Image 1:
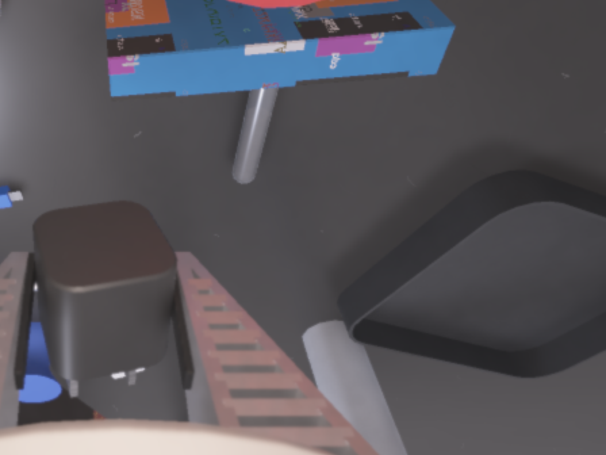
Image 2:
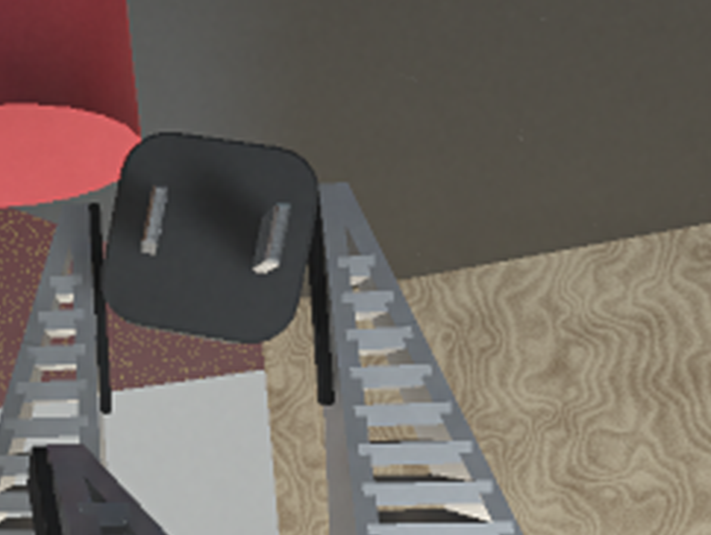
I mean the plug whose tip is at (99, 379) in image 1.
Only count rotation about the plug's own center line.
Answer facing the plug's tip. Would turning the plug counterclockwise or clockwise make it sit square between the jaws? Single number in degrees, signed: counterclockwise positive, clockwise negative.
14

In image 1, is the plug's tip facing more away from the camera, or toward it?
Away
